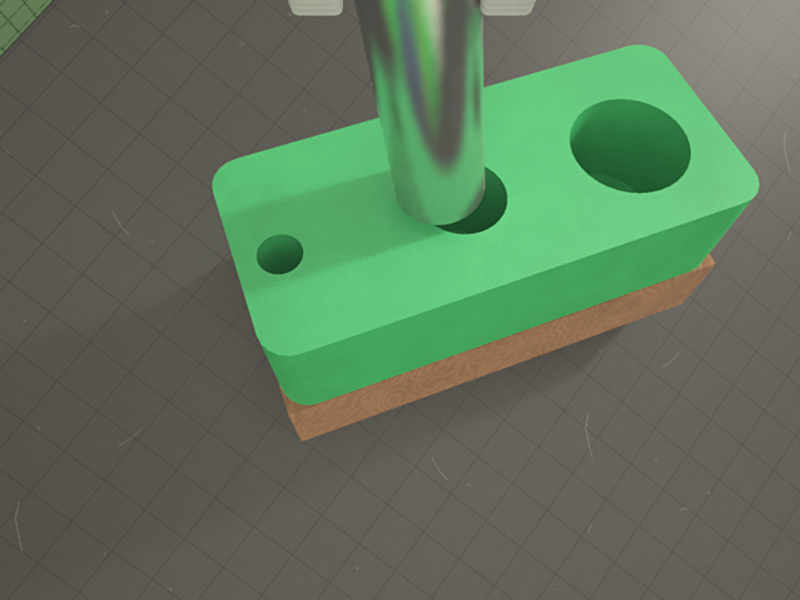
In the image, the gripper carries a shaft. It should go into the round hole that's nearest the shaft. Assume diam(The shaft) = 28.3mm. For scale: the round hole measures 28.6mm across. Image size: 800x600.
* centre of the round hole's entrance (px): (462, 196)
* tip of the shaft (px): (439, 187)
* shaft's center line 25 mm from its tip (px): (433, 133)
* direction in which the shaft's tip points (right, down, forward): [0.12, 0.45, 0.88]
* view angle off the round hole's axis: 36.1°
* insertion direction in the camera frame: [0.00, 0.46, 0.89]
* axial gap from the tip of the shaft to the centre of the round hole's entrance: 3.5 mm
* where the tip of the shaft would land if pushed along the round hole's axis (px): (439, 193)
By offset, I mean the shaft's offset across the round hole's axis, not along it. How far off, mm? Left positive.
7.6 mm
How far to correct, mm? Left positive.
-7.6 mm
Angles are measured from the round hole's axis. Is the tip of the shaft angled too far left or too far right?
Too far right
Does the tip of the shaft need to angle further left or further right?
Further left
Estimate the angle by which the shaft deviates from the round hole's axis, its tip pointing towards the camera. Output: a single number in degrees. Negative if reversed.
-1.0
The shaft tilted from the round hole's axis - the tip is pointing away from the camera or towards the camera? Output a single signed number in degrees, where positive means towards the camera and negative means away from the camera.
-1.0
